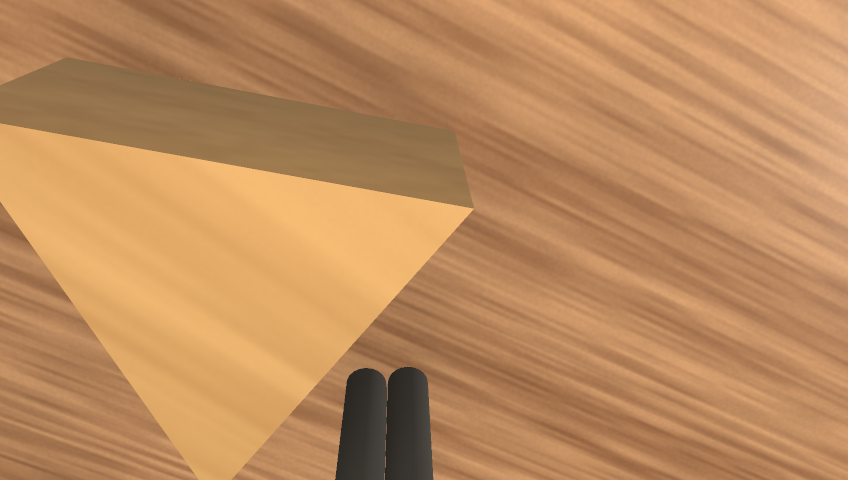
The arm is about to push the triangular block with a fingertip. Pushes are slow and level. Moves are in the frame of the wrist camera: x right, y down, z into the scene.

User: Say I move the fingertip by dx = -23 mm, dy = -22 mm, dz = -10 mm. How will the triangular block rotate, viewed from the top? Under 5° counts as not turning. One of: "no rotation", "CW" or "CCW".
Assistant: CW
